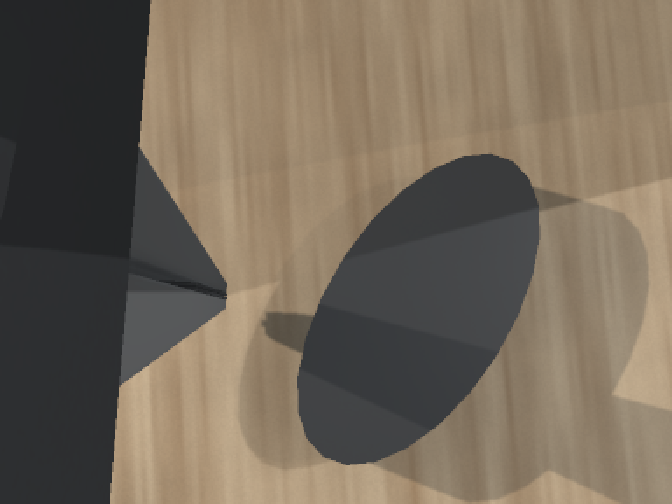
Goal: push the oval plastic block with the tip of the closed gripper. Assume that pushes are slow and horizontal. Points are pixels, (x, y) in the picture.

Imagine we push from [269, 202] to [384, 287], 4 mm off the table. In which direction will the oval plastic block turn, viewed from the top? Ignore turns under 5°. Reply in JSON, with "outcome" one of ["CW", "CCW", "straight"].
{"outcome": "straight"}
